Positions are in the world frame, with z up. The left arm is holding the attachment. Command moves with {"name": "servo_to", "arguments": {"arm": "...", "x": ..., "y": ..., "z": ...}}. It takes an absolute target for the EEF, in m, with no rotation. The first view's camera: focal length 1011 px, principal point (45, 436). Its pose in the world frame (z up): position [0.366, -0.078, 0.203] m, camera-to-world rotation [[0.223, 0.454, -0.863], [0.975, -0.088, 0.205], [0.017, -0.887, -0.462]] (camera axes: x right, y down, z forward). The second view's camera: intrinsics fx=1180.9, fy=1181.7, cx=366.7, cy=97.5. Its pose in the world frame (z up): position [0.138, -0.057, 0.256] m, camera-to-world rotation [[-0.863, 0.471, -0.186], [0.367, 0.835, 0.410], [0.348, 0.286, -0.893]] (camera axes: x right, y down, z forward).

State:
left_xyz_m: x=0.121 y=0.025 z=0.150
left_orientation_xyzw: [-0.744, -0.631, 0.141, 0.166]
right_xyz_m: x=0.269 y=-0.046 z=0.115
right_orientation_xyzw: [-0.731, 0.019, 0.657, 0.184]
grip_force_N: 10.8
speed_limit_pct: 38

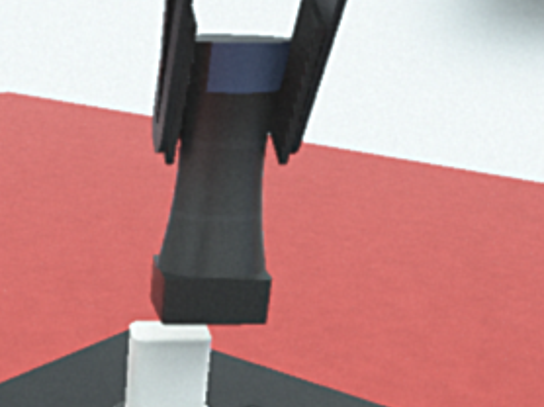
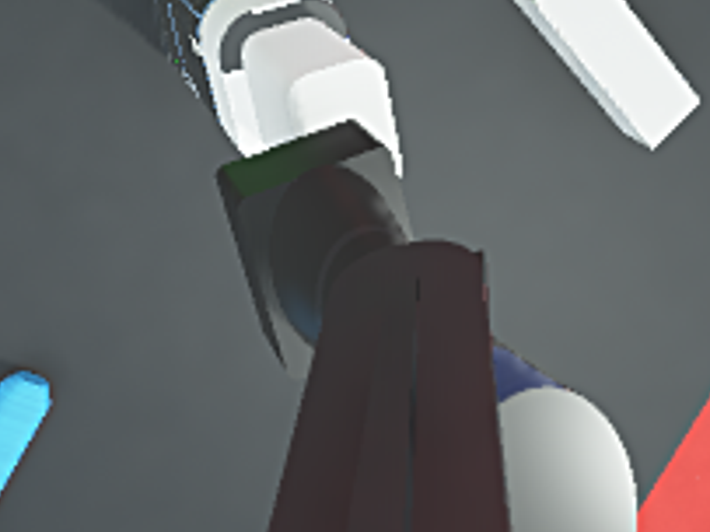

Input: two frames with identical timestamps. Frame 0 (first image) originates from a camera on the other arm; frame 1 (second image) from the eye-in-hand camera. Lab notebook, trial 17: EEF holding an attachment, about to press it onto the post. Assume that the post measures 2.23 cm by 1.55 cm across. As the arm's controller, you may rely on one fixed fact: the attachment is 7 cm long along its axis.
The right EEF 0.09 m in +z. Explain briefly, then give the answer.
Now at x=0.269 y=-0.046 z=0.115
Move by x=0.000 y=0.000 z=0.090
x: 0.269 + 0.000 = 0.269
y: -0.046 + 0.000 = -0.046
z: 0.115 + 0.090 = 0.205
Answer: {"name": "servo_to", "arguments": {"arm": "right", "x": 0.269, "y": -0.046, "z": 0.205}}
